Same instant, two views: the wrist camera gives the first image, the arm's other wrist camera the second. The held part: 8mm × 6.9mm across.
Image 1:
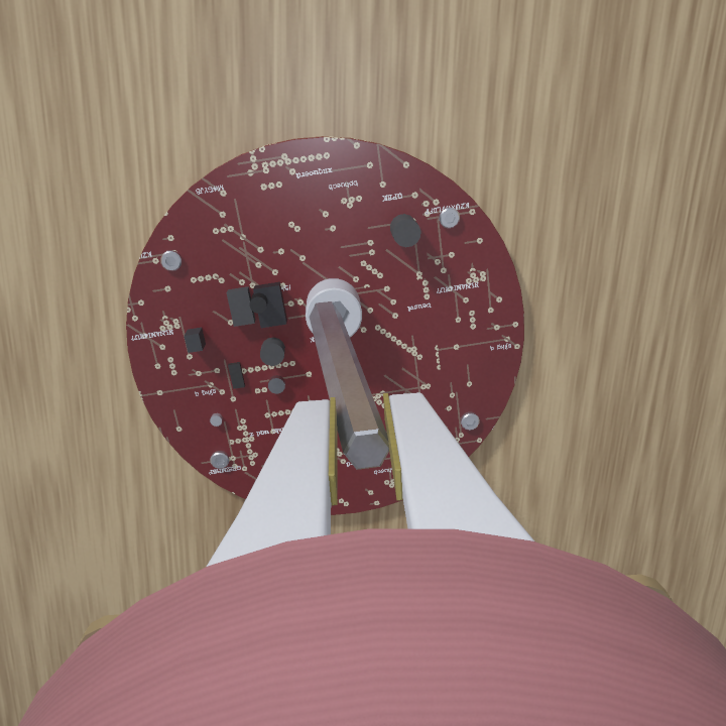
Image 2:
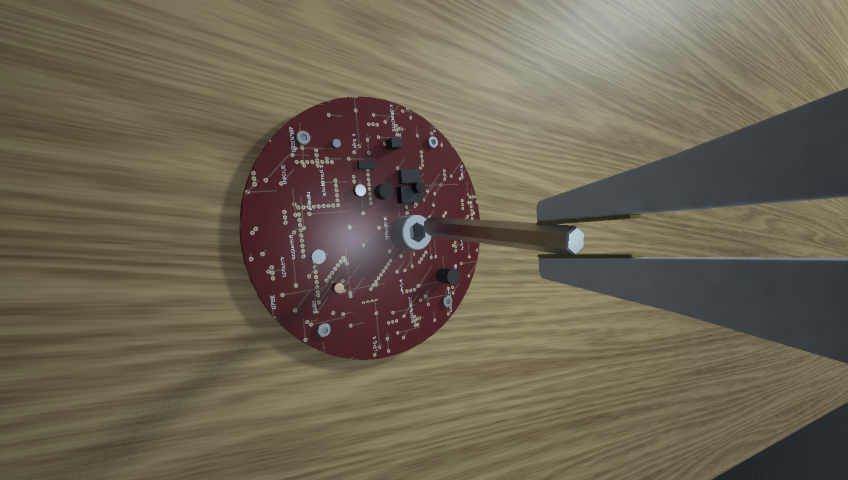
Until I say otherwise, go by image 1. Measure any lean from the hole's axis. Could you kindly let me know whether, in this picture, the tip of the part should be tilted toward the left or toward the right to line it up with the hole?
The tip should be tilted toward the right.
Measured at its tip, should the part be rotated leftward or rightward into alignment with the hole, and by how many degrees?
Rightward, 5°
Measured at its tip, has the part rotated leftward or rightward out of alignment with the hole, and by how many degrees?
Leftward, 5°
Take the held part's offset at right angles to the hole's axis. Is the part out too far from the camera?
No
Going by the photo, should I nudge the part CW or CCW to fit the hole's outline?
Nudge it 4° CCW.
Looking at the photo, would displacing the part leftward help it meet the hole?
No
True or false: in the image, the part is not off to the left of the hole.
False
